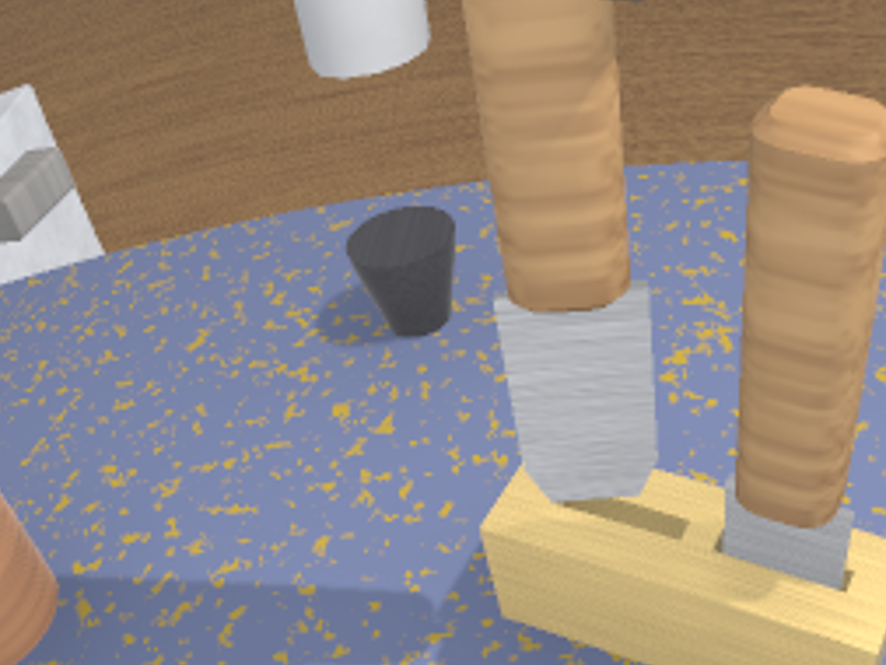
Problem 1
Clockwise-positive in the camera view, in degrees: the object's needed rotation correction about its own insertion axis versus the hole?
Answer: 26°
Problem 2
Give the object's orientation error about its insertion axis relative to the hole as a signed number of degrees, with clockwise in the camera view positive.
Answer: -26°
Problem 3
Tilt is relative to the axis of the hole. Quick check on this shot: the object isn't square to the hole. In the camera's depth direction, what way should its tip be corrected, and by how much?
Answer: Away from the camera, 2°
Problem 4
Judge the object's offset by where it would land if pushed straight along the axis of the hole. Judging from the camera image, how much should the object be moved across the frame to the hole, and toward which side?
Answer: 4 mm toward the right
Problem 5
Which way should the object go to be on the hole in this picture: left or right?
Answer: right
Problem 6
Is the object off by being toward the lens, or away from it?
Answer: Toward the lens, 7 mm.
